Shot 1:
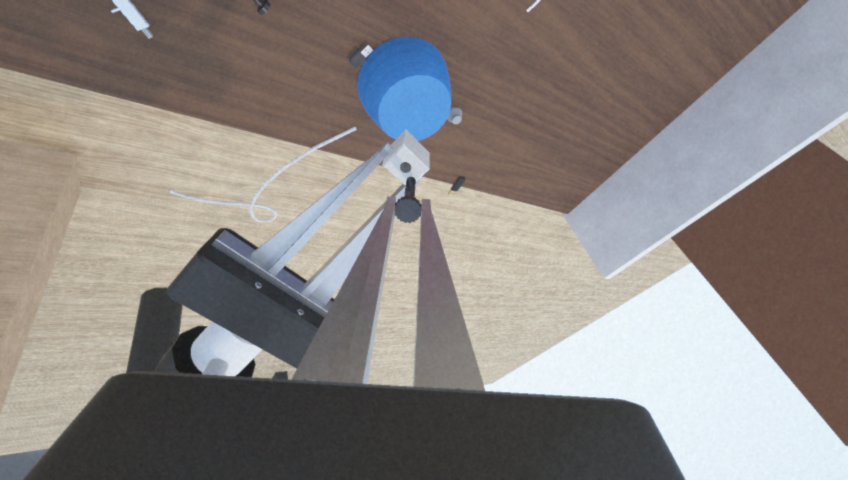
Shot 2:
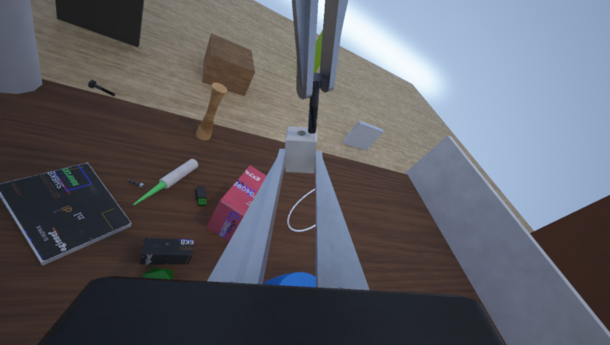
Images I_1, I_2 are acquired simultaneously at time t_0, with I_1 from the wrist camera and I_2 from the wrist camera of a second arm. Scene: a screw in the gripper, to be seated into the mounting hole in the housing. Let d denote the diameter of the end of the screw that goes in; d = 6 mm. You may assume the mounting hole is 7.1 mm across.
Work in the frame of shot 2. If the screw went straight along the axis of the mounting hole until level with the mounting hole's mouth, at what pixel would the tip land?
(311, 135)
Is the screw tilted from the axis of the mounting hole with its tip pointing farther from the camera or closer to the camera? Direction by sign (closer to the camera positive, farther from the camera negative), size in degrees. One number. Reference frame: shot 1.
0
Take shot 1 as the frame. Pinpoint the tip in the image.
(411, 180)
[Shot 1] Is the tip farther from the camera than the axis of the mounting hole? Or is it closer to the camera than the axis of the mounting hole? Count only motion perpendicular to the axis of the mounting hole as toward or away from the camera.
farther
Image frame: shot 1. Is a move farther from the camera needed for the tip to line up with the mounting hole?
no
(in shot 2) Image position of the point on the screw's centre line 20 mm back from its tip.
(313, 105)
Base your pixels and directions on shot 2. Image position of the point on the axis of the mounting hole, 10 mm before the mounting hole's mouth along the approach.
(301, 120)
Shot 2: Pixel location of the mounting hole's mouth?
(301, 133)
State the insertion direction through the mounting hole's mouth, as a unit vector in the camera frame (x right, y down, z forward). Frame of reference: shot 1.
[0.01, -0.54, 0.84]
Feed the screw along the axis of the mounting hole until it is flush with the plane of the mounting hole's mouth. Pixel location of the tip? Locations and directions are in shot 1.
(411, 178)
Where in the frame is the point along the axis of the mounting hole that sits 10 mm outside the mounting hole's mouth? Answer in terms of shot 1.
(404, 174)
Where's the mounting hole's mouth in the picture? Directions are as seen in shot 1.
(405, 167)
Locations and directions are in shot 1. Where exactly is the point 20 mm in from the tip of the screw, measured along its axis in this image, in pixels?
(409, 195)
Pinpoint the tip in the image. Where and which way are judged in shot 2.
(311, 131)
